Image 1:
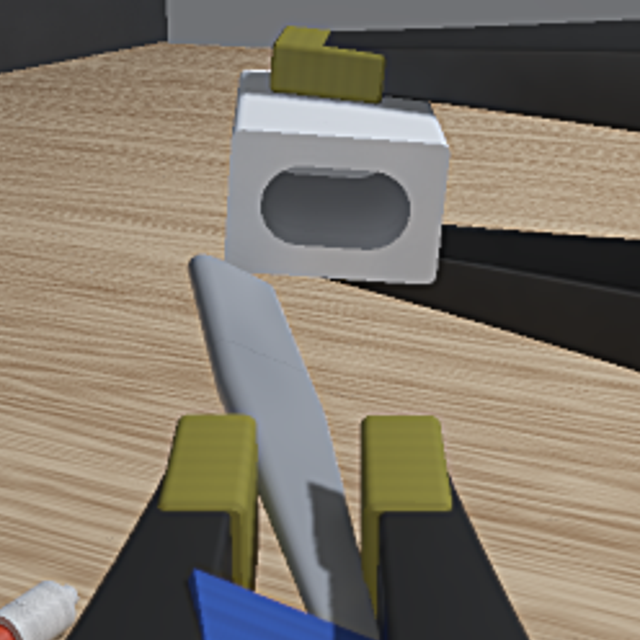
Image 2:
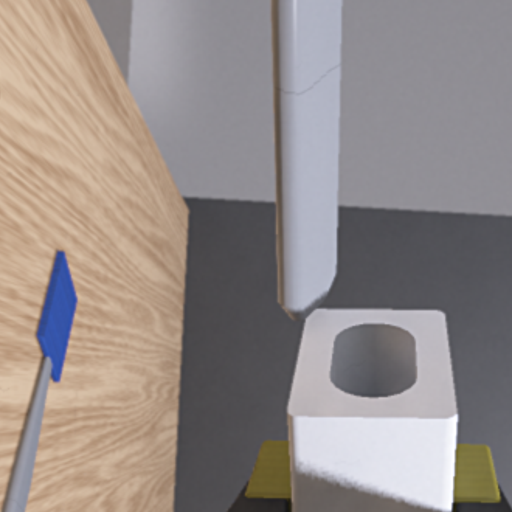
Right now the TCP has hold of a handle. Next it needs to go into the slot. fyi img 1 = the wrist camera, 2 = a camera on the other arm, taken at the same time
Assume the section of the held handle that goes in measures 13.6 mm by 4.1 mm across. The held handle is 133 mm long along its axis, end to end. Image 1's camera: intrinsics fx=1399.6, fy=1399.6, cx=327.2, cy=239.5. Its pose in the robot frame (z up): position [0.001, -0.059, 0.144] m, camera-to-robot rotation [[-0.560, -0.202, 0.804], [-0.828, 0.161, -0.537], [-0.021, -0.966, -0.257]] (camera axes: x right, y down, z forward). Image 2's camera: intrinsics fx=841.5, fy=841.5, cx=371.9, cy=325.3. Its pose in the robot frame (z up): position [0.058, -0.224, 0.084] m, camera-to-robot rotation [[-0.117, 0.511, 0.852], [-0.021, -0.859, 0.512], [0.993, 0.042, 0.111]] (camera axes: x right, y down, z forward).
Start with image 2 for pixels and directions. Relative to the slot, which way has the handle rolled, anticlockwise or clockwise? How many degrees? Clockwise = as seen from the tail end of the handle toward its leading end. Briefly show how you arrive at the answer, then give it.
Across its leading end, its midline runs from x=301, y=305 to x=315, y=309
Matched to the slot, that would run from x=300, y=307 to x=316, y=307
So it's rolled about 25° clockwise
So: clockwise, 25°
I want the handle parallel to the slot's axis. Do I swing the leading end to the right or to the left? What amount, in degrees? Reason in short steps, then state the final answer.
Leading end at x=308, y=307
30 mm back along its center line: x=307, y=122
If it were straight, that would be at x=301, y=112
The difference has a component of 7.4 px to the right
At about 7.33 px/mm, that's 7.4 / 7.33 = 1.0 mm
Its tail end leans asin(1.0 / 30) = 2° that way, so its leading end points to the left
So: right, 2°
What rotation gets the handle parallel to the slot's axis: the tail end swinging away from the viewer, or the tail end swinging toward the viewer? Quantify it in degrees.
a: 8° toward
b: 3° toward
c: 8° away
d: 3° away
c
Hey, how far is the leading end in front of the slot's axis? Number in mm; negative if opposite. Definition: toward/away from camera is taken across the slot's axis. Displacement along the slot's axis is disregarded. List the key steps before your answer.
Image 2: leading end at x=308, y=307, slot at x=374, y=357
Image 1: leading end at x=228, y=272, slot at x=335, y=208
Let g be the gap along the axis, d the offset away from image 2's camera, and s the offset to the right in image 2
s ≈ -9.6 mm
In image 2 it looks 7.7 mm out along the axis: 0.87 g + 0.48 d + 0.02 s = 7.7
In image 1 it looks -16.3 mm across the axis (right is positive): -0.99 d + 0.13 s = -16.3
Solving: g = 0.7 mm, d = 15.2 mm
So: -15.2
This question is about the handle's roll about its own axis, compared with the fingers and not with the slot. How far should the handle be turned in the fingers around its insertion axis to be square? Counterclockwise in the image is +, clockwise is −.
29°
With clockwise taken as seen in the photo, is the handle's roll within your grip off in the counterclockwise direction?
No
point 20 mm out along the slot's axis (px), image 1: x=341, y=257
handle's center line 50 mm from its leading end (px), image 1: x=277, y=420
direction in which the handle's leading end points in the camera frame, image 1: [-0.17, -0.30, 0.94]
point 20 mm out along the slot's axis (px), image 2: x=374, y=221
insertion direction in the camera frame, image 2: [0.00, 0.89, 0.45]
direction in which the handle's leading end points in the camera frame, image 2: [-0.04, 0.82, 0.57]
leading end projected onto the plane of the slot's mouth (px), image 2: x=308, y=311
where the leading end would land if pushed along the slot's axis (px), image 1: x=228, y=270
